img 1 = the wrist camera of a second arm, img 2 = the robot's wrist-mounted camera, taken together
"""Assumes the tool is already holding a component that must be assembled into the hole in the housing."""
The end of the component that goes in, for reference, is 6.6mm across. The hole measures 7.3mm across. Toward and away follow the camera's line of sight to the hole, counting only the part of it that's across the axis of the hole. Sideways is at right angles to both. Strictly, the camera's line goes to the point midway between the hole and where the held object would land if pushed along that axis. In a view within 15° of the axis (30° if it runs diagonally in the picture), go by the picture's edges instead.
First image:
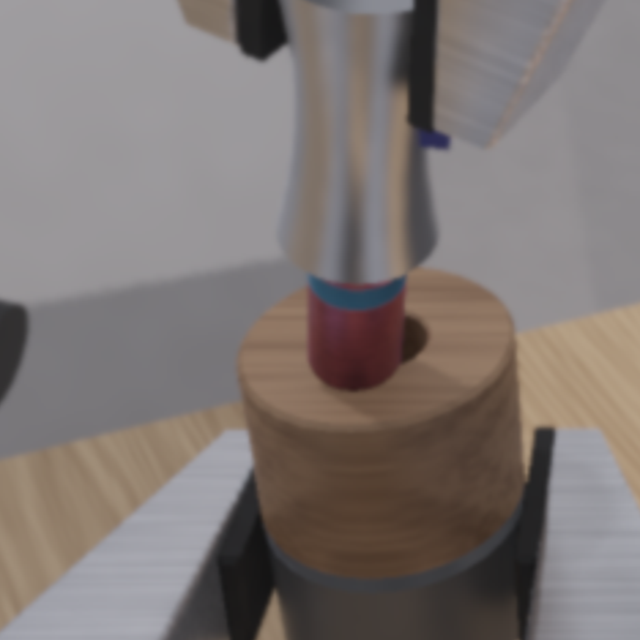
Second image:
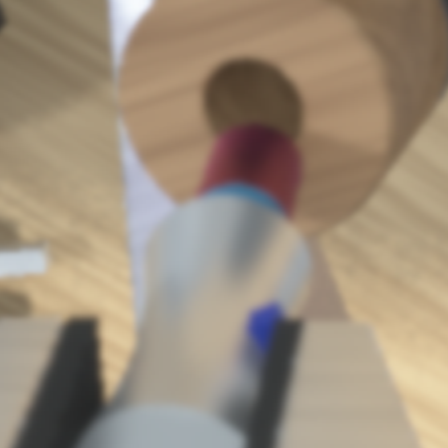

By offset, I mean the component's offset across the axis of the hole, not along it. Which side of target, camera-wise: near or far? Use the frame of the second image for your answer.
Far.
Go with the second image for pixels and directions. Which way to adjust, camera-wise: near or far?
Near.
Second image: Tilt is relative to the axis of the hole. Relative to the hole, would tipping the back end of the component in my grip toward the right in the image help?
No
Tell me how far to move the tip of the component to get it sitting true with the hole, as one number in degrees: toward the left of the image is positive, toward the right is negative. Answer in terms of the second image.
-13°
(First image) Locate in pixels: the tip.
[355, 358]
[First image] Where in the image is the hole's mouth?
[377, 338]
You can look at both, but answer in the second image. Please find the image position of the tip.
[256, 162]
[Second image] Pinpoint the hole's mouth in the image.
[252, 109]
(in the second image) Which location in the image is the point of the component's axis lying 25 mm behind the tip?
[195, 384]
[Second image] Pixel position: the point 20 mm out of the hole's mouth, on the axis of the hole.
[132, 237]
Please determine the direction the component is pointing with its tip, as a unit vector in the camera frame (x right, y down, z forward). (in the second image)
[0.01, -0.38, 0.92]
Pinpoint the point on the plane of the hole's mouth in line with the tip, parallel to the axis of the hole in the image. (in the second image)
[261, 157]
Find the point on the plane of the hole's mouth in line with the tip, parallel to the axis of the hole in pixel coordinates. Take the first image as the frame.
[356, 367]
